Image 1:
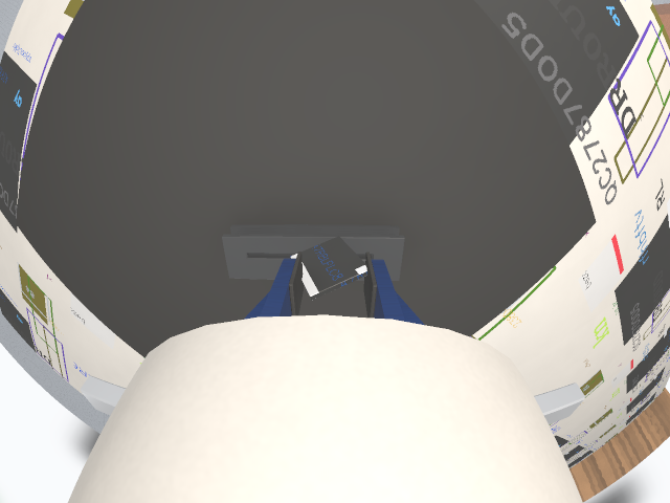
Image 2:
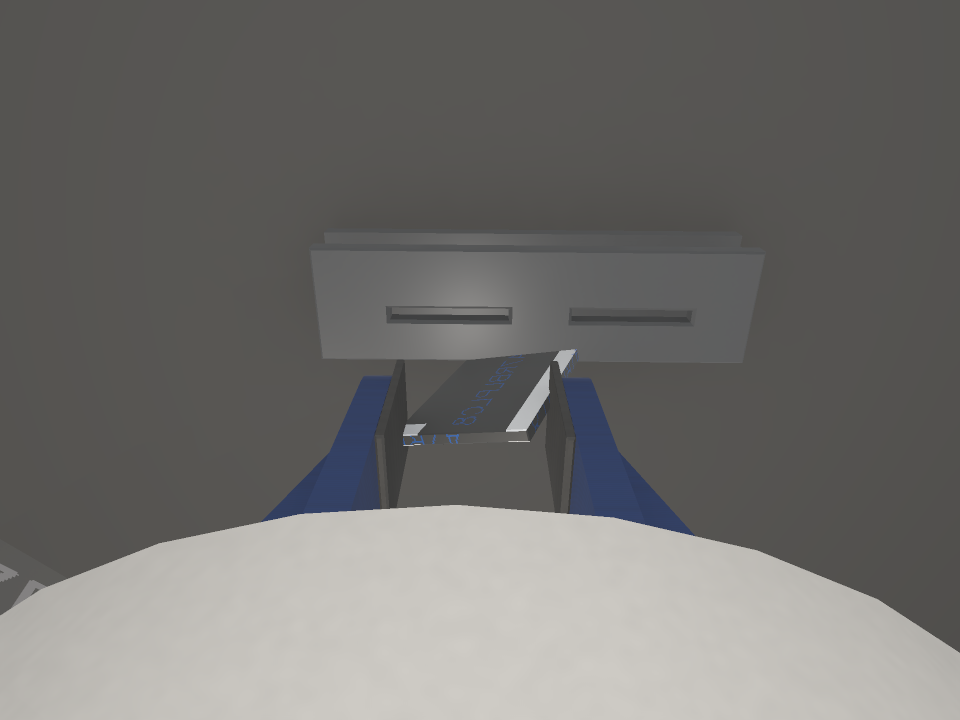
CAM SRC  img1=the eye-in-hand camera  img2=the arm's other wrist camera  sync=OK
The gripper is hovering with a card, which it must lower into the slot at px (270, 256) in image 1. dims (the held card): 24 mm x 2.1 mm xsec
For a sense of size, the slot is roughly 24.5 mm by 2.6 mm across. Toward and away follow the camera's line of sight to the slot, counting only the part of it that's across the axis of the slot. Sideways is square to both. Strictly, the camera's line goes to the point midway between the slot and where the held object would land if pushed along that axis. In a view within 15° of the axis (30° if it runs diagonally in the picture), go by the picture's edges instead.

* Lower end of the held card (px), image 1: (315, 247)
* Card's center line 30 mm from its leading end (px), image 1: (339, 281)
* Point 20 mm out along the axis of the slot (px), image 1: (260, 277)
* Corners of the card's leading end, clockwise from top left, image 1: (290, 256), (338, 235), (339, 239), (291, 260)
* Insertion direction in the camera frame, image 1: [0.01, -0.44, 0.90]
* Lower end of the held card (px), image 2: (520, 359)
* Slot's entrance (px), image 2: (632, 317)
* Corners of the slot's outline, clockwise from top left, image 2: (572, 310), (693, 311), (691, 323), (571, 322)
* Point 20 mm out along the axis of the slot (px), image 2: (656, 359)
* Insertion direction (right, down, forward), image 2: [0.01, -0.43, 0.90]
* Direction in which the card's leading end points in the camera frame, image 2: [0.37, -0.39, 0.84]
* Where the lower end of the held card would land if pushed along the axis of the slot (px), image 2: (519, 348)
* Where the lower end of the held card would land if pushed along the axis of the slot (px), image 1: (316, 243)
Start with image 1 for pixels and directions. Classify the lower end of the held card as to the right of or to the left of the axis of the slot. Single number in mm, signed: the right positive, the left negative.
19
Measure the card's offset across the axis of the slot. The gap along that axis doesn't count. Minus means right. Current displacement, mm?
-19 mm
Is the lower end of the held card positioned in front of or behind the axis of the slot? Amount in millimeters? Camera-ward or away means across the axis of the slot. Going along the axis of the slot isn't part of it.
In front, 15 mm
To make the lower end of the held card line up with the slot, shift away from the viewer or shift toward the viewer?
Away
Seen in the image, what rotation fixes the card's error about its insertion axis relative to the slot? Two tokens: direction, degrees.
clockwise 16
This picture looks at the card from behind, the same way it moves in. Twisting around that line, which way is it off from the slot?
Counterclockwise.
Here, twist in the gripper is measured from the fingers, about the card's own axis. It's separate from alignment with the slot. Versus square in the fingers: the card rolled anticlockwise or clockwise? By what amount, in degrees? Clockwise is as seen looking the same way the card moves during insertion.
Anticlockwise, 16 degrees
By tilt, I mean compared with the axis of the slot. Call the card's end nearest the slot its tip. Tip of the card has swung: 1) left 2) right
1
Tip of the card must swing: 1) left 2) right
2
